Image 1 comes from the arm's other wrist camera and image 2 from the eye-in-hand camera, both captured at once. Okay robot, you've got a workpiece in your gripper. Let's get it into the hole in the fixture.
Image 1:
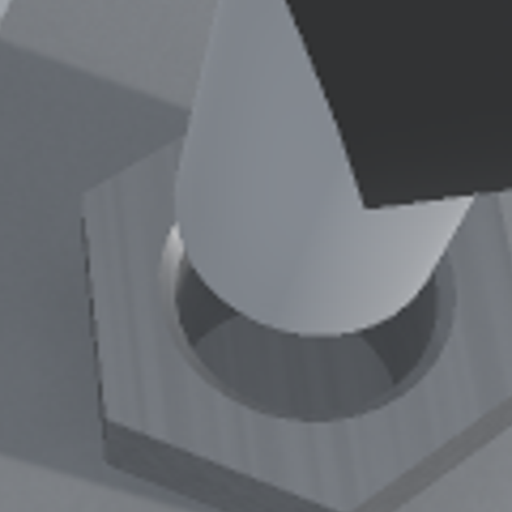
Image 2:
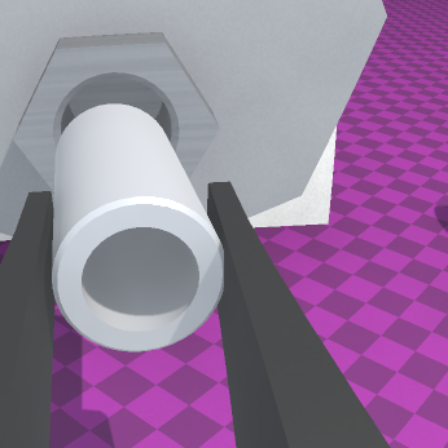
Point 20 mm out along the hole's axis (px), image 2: (116, 170)
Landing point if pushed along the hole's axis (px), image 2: (113, 137)
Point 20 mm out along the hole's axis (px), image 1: (331, 169)
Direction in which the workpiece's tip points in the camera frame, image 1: [-0.26, 0.38, 0.89]
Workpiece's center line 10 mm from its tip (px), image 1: (333, 153)
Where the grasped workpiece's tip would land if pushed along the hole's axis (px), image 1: (298, 279)
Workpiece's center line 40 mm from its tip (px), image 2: (133, 247)
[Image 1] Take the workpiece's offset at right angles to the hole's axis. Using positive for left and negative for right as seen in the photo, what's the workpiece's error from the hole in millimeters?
+1 mm
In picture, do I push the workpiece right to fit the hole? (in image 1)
Yes
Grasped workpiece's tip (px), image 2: (113, 160)
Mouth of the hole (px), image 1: (309, 285)
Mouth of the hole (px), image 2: (116, 133)
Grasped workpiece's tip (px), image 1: (310, 209)
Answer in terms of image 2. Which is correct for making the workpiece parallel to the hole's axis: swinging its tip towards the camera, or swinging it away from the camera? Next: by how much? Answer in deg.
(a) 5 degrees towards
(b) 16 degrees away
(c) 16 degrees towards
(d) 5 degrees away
a
